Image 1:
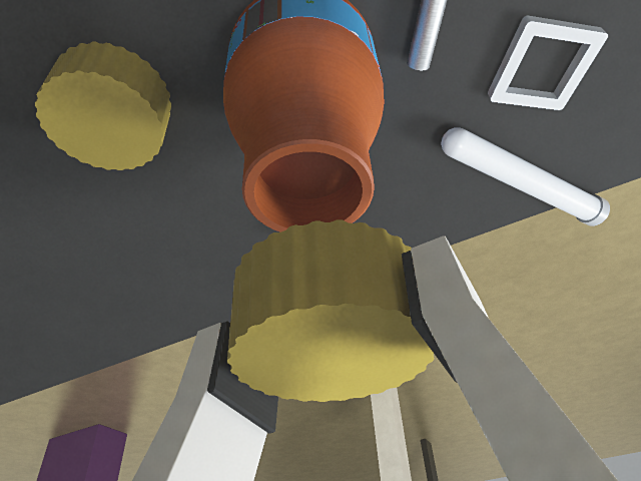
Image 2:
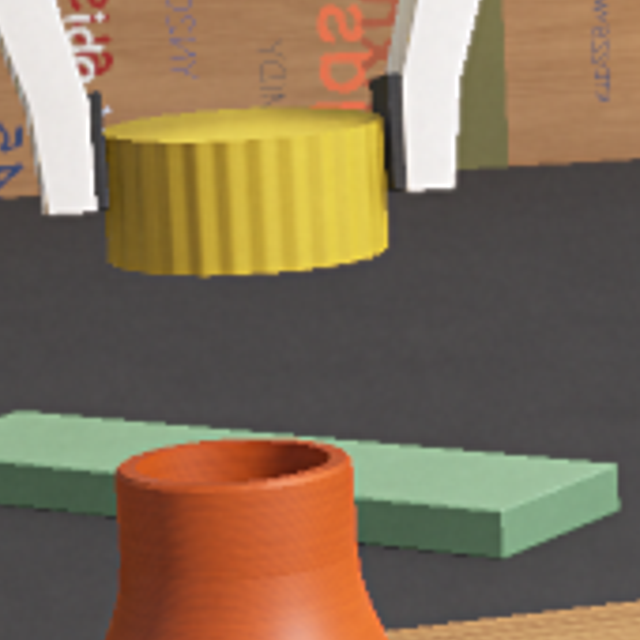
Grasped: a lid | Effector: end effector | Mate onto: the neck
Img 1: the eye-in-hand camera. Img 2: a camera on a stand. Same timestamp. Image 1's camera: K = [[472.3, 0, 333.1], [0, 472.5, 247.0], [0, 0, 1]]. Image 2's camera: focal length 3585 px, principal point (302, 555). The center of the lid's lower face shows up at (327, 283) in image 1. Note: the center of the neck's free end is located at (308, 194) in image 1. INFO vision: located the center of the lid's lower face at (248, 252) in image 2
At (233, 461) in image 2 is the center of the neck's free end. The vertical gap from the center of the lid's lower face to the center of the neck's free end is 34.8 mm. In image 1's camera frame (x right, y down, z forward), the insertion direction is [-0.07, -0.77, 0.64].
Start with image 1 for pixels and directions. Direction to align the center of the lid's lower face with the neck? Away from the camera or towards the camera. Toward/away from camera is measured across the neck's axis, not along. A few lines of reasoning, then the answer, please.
Image 1: leading end at (327, 283), neck at (308, 194)
Image 2: leading end at (248, 252), neck at (233, 461)
Let g be the gap along the axis, d the offset away from image 1's camera, and s the offset to the right in image 1
s ≈ 3.8 mm
In image 1 it looks 22.3 mm out along the axis: 0.69 g + 0.72 d - 0.01 s = 22.3
In image 2 it looks 34.2 mm out along the axis: 0.98 g - 0.19 d - 0.08 s = 34.2
Solving: g = 34.8 mm, d = -2.3 mm
Answer: away
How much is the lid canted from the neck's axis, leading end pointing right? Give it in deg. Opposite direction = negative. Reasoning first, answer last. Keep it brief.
Leading end at (327, 283)
20 mm back along its center line: (333, 355)
If it were straight, that would be at (333, 355)
The difference has a component of 0.0 px right
At about 4.45 px/mm, that's 0.0 / 4.45 = 0.0 mm
Its rear end leans asin(0.0 / 20) = 0° that way
Answer: 0
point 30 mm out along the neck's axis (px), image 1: (312, 274)
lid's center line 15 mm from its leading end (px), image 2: (243, 162)
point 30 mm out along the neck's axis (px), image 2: (222, 283)
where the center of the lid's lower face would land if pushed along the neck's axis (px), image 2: (259, 459)
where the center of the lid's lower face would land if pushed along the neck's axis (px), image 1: (321, 188)
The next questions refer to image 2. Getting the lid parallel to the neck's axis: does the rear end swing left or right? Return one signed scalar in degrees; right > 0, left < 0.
0
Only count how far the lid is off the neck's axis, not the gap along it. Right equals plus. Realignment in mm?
-4.4 mm
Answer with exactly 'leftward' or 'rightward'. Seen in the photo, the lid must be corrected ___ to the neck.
leftward
